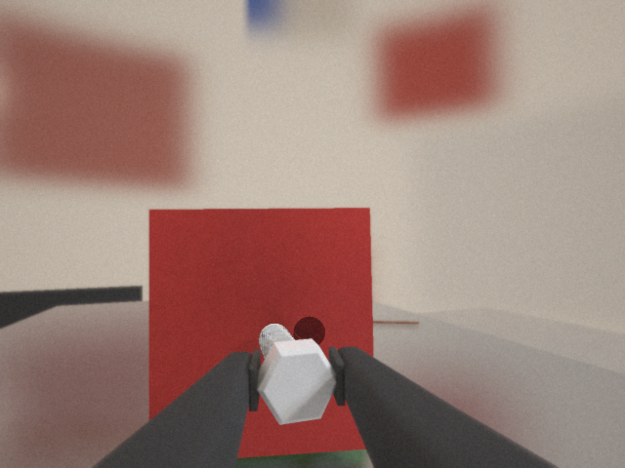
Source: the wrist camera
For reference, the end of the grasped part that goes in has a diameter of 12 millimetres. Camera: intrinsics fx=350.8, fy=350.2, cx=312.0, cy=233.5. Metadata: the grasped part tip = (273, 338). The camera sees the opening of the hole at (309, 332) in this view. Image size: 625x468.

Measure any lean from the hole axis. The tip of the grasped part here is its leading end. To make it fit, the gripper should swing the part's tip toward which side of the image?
Right

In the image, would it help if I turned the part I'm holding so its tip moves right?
Yes

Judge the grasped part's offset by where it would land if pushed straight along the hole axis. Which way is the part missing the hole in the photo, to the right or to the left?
It's missing it to the left.
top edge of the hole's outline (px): (309, 316)
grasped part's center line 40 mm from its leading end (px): (295, 377)
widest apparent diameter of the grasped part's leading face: 31 px
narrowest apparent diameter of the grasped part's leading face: 29 px
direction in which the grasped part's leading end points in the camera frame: [-0.25, 0.03, 0.97]

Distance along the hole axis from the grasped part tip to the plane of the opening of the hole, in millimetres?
Hard to tell when looking along the axis: probably 0 to 16 mm. A side view would settle it.
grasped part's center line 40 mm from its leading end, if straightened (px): (270, 376)
